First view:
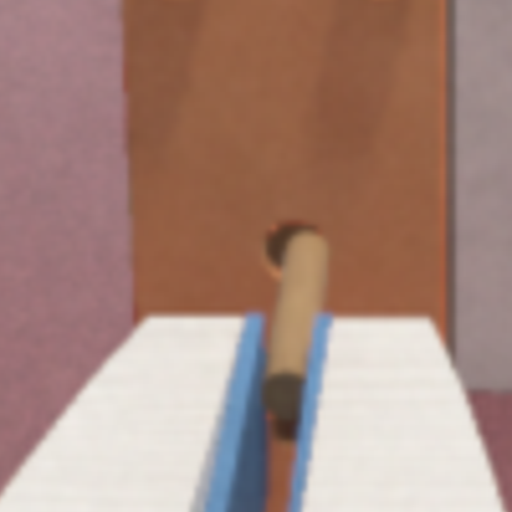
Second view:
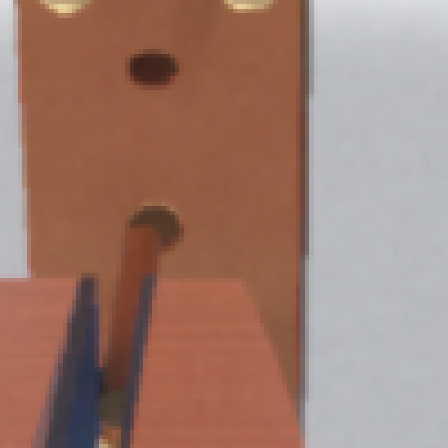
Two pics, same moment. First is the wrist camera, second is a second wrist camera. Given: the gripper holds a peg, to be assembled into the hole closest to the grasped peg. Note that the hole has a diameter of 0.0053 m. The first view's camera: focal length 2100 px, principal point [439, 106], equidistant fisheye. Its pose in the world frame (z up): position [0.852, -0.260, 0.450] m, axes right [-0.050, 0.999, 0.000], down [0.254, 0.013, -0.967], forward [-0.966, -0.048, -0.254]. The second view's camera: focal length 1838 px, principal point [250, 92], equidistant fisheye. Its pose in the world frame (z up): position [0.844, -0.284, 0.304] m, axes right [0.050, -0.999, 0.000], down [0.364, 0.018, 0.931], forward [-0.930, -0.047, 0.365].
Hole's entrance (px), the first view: [294, 251]
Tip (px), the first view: [307, 254]
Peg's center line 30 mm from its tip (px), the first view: [289, 378]
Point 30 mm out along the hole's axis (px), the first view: [269, 373]
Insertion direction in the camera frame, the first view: [0.00, -0.25, 0.97]
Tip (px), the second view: [142, 243]
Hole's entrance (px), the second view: [156, 229]
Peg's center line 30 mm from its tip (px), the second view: [120, 389]
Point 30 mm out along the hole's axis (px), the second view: [140, 371]
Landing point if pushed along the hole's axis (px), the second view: [143, 233]
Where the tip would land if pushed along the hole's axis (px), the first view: [309, 246]
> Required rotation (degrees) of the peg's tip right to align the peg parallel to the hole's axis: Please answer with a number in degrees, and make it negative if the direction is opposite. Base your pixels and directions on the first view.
1
